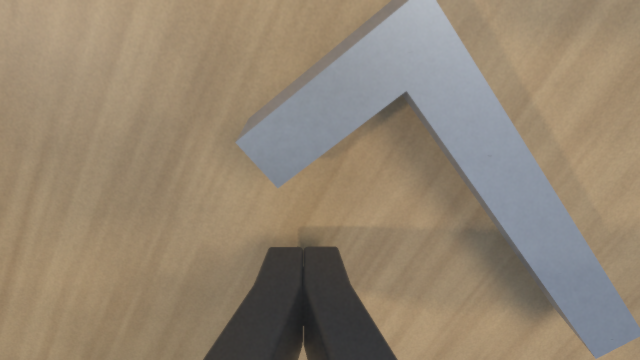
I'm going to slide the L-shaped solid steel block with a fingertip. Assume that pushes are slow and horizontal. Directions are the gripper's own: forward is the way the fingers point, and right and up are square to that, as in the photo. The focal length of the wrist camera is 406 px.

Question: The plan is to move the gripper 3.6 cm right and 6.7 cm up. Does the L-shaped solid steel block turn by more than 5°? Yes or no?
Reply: Yes
